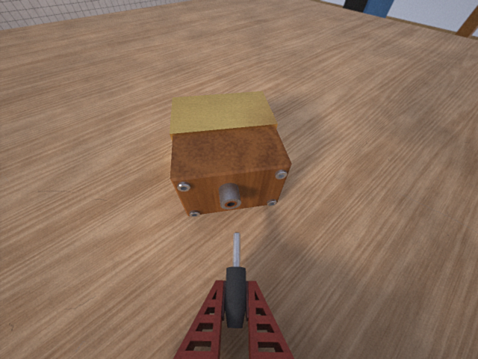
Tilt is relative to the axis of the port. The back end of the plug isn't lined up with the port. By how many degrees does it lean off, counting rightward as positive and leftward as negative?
-10.2°

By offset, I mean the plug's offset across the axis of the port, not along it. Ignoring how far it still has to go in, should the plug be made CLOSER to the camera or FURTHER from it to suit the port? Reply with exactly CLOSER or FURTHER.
CLOSER
